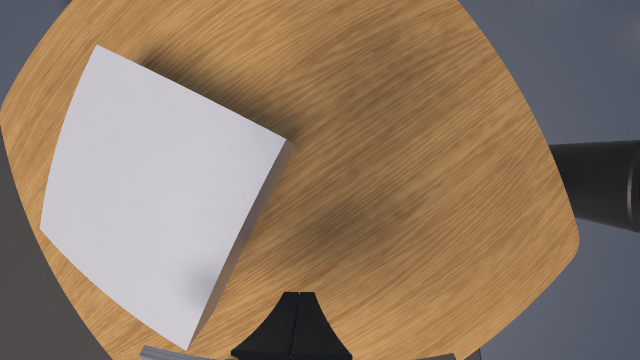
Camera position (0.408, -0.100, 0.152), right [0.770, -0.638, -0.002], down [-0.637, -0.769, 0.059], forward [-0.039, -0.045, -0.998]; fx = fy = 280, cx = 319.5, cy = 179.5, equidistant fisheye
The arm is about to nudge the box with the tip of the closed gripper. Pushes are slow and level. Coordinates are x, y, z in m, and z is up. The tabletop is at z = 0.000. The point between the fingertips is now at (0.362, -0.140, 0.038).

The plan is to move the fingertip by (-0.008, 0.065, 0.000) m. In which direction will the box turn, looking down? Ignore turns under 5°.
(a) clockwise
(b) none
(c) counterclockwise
c
